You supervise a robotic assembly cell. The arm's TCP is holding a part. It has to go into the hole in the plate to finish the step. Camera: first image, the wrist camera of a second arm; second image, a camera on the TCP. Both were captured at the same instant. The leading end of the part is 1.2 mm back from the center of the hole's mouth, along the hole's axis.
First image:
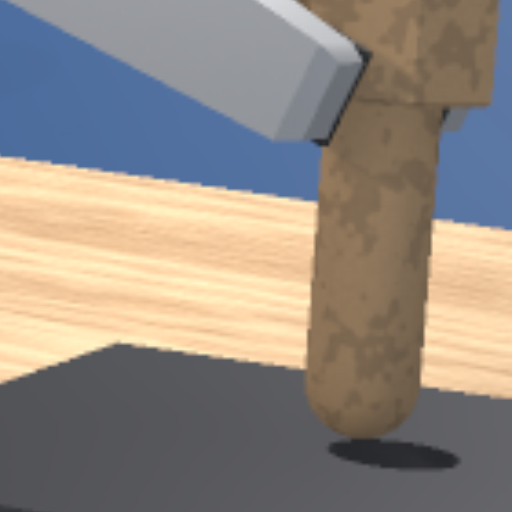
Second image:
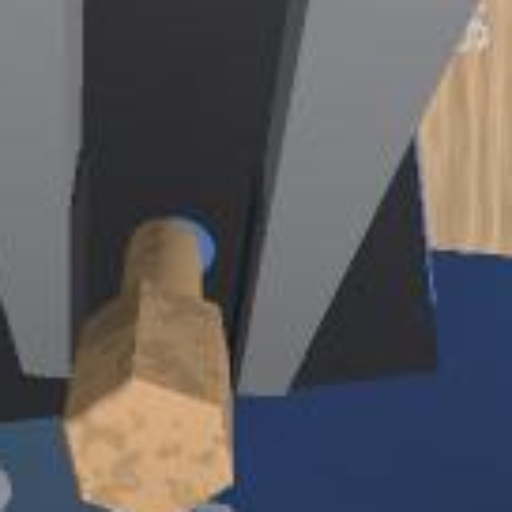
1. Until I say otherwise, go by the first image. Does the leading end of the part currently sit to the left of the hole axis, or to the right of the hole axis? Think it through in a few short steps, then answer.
Leading end at (357, 437), hole at (393, 454)
Gap along the axis ≈ 1.2 mm
Pushed straight in, it lands at (356, 450)
Its miss has a component of 36.8 px to the left
Scale that way ≈ 11.68 px/mm
Offset = 36.8 / 11.68 = 3.2 mm
Answer: left
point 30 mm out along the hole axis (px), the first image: (420, 110)
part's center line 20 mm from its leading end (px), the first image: (375, 209)
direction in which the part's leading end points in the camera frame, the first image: [-0.06, 0.99, 0.09]
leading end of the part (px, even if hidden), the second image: (165, 239)
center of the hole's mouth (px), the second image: (173, 255)
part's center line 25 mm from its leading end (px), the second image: (158, 327)
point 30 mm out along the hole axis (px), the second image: (165, 365)
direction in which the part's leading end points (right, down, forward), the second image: [0.08, -0.40, 0.91]
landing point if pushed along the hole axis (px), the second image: (165, 235)
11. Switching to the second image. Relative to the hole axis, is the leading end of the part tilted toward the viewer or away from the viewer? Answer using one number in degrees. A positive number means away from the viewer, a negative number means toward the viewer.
0
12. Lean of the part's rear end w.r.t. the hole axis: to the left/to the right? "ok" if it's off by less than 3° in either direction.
ok
